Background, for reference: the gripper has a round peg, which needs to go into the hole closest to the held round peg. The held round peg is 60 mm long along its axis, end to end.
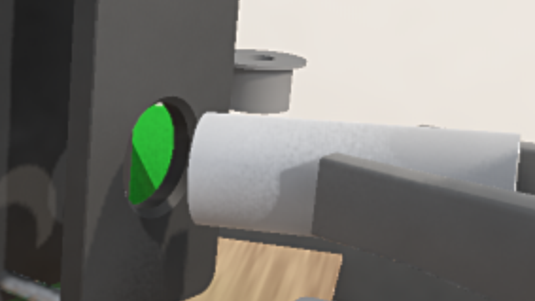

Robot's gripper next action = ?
Swing the round peg's back end 9° down in the image and 18° toward the camera, pivoting on its tip. Then push it straight in.

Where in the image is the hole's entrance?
(162, 157)

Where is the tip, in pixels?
(203, 168)

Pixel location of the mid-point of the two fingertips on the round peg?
(370, 177)

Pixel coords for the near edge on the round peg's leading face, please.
(189, 162)

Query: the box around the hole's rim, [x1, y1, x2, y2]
[127, 103, 195, 211]

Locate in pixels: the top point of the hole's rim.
(176, 104)

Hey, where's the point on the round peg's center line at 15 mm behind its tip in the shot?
(274, 174)

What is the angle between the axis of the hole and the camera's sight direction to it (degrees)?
55°

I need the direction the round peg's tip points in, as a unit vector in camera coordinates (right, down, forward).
[-0.89, -0.09, 0.44]

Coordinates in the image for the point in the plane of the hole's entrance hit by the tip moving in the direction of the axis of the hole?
(162, 158)
